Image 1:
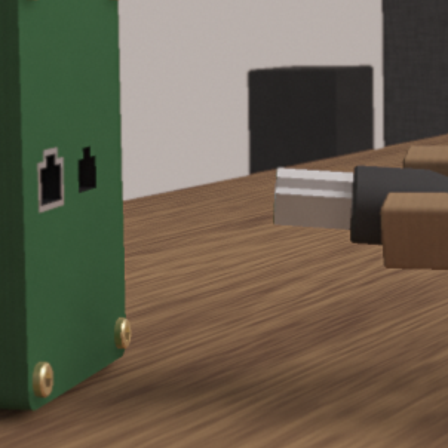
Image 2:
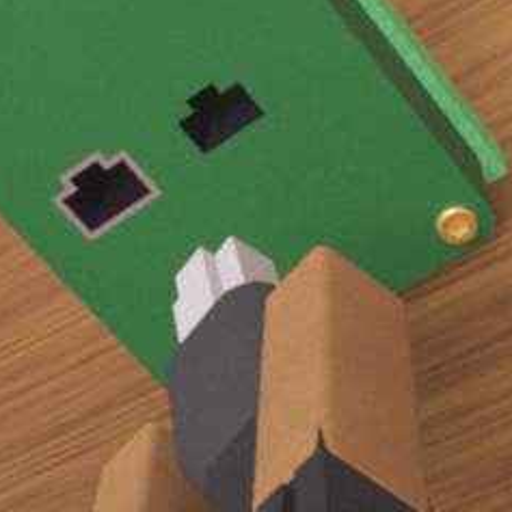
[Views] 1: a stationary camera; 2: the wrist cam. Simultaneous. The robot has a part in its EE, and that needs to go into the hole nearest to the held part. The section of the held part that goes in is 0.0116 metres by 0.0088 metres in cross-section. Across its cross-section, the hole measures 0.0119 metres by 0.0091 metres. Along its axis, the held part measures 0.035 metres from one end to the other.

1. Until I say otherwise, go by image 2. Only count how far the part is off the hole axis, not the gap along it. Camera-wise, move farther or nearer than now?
Nearer
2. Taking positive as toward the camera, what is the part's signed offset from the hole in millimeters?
-3 mm
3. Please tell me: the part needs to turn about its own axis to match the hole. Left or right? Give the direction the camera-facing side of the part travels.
right
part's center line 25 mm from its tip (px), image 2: [252, 401]
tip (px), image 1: [274, 198]
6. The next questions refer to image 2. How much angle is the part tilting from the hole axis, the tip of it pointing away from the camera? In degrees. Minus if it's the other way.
+4
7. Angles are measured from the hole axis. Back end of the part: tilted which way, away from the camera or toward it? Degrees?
Toward the camera, 4°
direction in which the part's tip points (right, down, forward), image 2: [-0.23, -0.29, 0.93]
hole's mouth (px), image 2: [221, 118]
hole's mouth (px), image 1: [87, 174]
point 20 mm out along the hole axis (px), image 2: [211, 182]
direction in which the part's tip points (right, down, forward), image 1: [-0.98, -0.06, 0.19]
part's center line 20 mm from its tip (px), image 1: [378, 205]
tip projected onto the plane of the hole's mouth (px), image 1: [87, 196]
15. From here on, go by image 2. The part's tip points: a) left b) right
a
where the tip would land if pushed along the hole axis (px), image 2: [240, 140]
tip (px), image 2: [222, 282]
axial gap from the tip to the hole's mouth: 39 mm
